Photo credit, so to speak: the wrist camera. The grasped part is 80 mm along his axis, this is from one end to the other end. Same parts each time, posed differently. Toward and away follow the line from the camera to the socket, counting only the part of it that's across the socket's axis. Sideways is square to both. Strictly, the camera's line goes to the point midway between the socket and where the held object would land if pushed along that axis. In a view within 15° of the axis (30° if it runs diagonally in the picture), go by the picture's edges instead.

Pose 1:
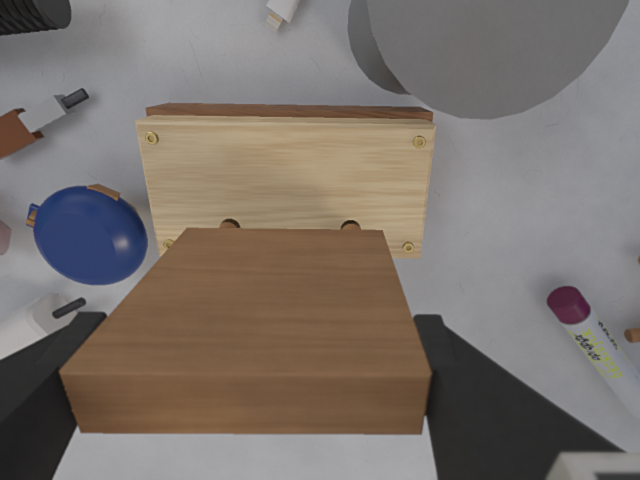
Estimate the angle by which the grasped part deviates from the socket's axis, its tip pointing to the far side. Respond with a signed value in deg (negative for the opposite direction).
0
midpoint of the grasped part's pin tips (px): [289, 231]
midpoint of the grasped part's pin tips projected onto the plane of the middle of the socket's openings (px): [290, 228]
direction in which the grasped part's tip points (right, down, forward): [-0.01, -0.41, 0.91]

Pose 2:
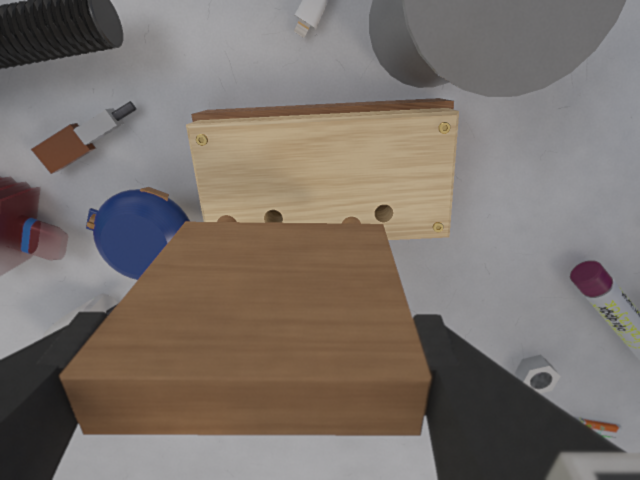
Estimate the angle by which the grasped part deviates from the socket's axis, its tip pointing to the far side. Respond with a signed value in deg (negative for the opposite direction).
-4
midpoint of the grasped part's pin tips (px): [289, 224]
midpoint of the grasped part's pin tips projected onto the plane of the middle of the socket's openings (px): [293, 210]
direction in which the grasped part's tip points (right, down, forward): [-0.01, -0.45, 0.89]

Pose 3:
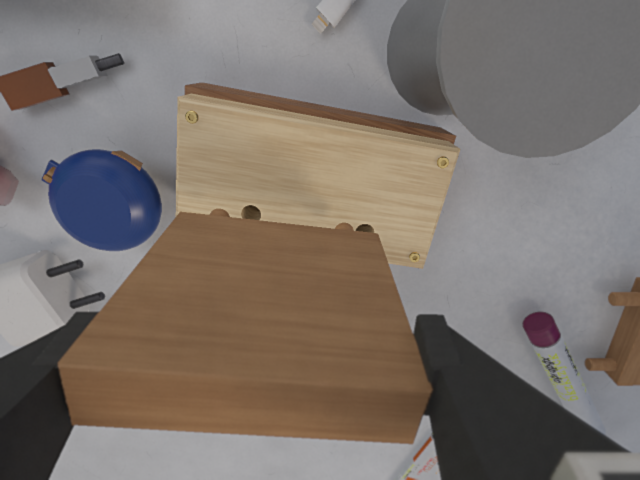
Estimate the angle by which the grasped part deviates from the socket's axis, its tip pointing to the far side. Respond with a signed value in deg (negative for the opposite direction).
-2
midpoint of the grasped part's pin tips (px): [282, 224]
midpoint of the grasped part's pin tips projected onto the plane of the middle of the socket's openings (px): [285, 214]
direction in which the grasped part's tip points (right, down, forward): [-0.04, -0.45, 0.89]

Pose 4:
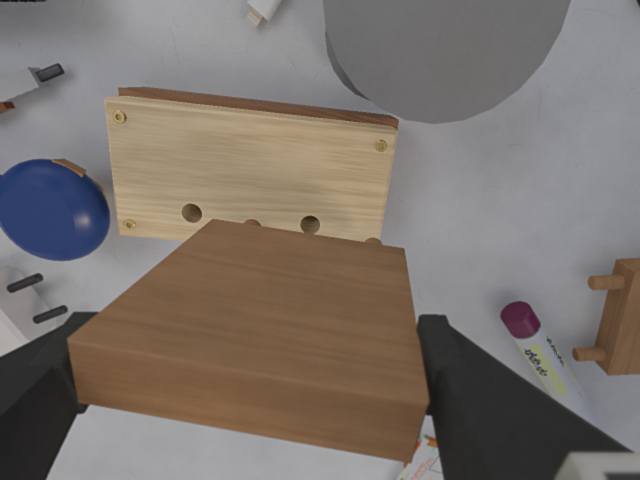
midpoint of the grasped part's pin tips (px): [312, 236]
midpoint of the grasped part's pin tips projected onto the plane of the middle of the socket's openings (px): [312, 229]
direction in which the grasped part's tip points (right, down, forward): [0.11, -0.38, 0.92]

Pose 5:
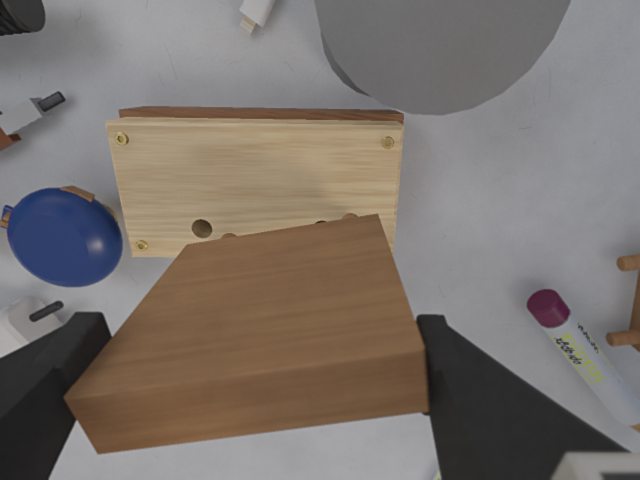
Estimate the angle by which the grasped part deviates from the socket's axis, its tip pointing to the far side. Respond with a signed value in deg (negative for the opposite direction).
-1
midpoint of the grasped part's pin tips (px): [289, 231]
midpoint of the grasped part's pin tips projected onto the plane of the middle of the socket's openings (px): [290, 228]
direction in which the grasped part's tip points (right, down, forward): [-0.01, -0.41, 0.91]

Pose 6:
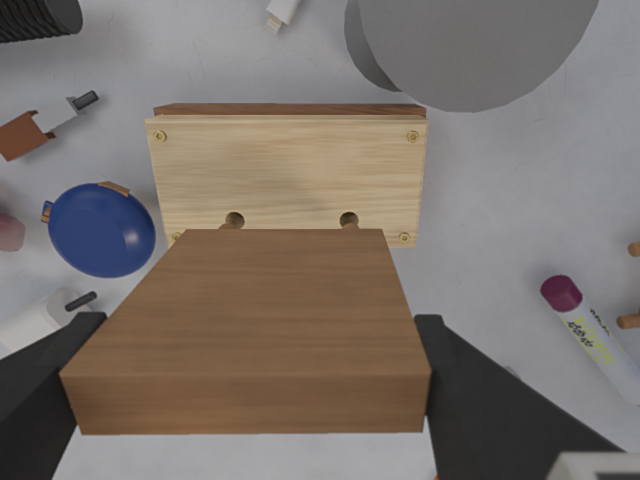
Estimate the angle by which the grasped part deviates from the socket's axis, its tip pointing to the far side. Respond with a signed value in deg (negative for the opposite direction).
0
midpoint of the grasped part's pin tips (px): [289, 231]
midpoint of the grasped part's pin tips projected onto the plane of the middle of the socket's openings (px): [292, 220]
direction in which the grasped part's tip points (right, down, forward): [-0.01, -0.41, 0.91]

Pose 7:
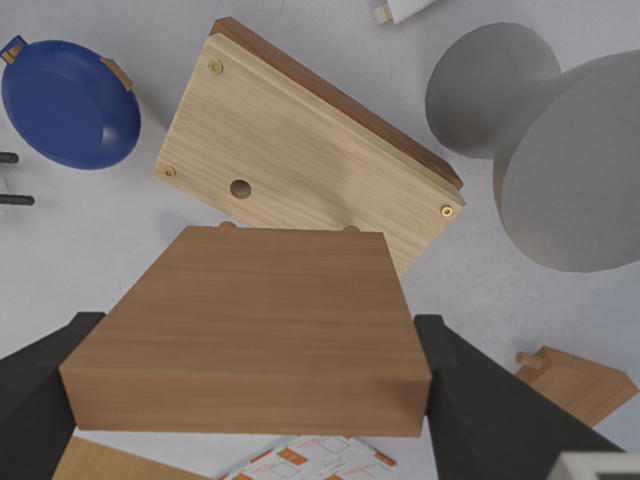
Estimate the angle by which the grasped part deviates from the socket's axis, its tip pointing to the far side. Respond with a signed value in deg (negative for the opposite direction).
+8
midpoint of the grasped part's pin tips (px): [289, 231]
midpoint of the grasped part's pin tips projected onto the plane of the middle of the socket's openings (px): [290, 227]
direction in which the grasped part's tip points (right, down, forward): [-0.01, -0.41, 0.91]

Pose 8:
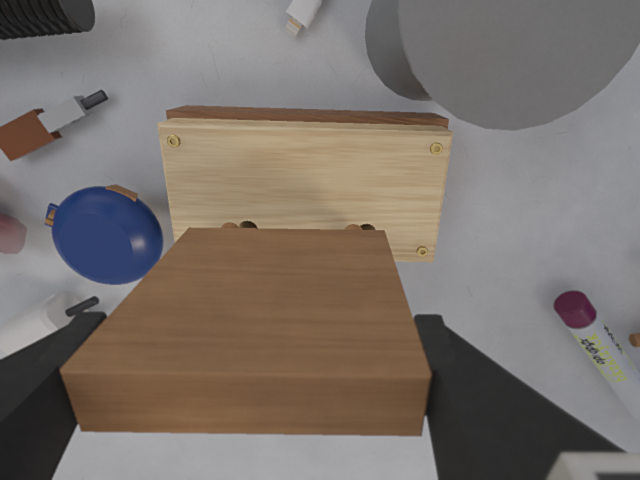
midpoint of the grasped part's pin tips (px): [292, 231]
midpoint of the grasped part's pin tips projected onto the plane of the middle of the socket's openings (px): [293, 227]
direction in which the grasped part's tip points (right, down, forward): [0.00, -0.41, 0.91]
